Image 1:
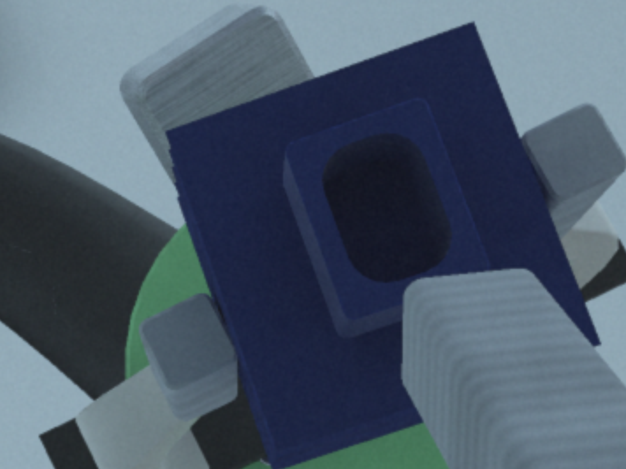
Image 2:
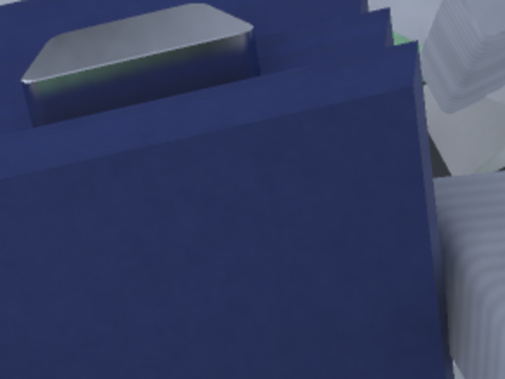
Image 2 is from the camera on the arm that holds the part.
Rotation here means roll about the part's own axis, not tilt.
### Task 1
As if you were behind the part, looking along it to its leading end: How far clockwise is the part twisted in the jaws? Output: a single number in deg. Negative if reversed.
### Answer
-7.6

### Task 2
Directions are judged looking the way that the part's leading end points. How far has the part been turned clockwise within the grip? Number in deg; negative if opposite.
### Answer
-7.6
